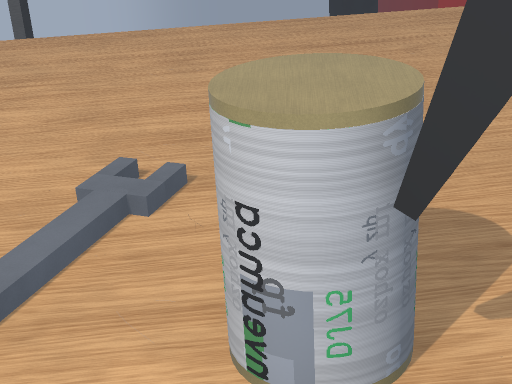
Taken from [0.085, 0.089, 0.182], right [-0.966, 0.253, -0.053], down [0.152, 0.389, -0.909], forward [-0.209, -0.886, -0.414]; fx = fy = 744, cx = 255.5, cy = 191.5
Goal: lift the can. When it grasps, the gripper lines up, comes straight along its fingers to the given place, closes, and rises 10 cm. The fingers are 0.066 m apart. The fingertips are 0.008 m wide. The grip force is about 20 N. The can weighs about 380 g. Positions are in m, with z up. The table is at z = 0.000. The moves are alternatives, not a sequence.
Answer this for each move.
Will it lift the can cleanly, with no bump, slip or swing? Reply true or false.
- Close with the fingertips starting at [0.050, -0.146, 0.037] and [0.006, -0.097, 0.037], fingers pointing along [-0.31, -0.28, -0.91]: false
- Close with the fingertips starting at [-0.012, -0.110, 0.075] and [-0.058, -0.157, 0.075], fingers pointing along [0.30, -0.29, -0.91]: false
